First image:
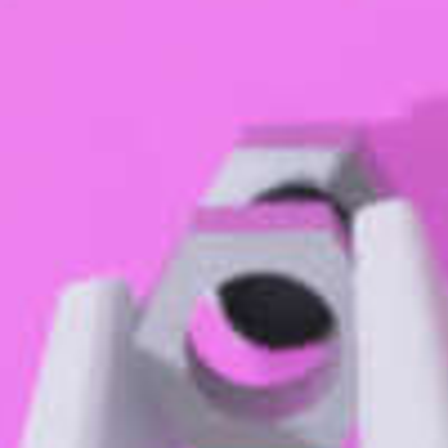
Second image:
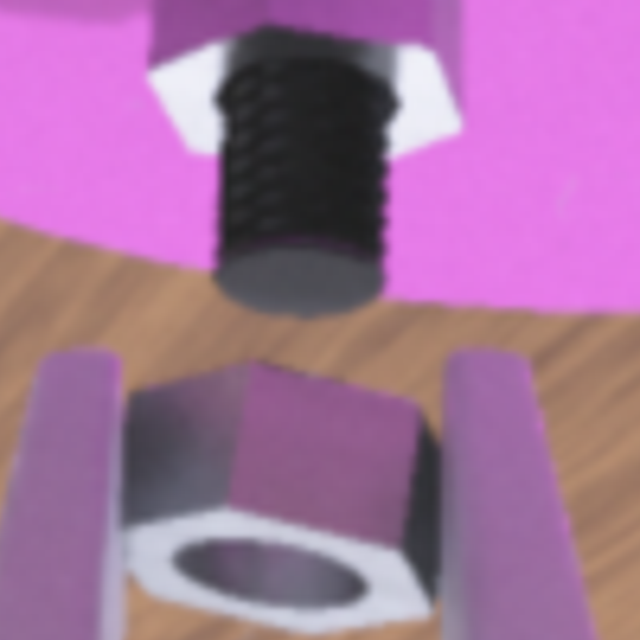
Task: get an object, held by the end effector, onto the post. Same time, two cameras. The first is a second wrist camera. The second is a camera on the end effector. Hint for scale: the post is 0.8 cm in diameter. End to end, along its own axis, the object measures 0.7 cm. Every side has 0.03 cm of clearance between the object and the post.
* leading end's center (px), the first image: (263, 313)
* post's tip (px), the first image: (279, 292)
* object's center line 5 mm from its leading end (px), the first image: (263, 338)
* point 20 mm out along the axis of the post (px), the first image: (239, 409)
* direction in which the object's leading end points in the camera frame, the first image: [0.00, -0.24, 0.97]
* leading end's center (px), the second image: (294, 427)
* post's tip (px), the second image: (299, 284)
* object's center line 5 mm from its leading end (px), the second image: (276, 535)
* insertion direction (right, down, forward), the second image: [0.04, -0.92, 0.40]
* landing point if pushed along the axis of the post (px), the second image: (300, 292)
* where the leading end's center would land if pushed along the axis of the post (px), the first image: (275, 279)
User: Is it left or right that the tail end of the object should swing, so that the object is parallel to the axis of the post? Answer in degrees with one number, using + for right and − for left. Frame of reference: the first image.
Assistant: -5
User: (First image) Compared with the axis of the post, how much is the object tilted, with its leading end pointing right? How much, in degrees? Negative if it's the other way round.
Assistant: -5
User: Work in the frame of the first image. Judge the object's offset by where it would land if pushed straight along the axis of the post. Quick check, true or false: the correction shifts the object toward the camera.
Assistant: False
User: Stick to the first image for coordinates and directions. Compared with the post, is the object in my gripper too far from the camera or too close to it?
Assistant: It's too close to the camera.
